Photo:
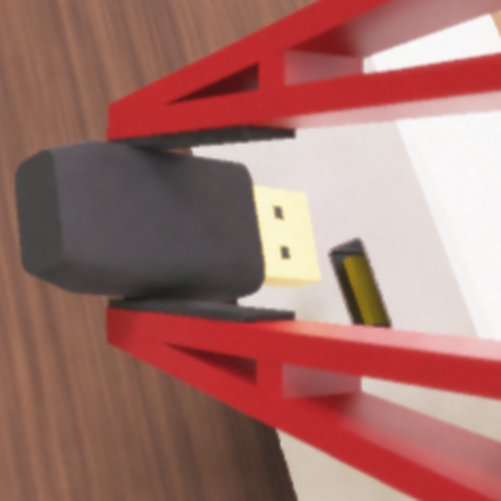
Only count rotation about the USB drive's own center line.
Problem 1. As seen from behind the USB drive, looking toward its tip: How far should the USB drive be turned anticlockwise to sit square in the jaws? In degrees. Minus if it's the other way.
-16
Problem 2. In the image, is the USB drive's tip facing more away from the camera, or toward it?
Away
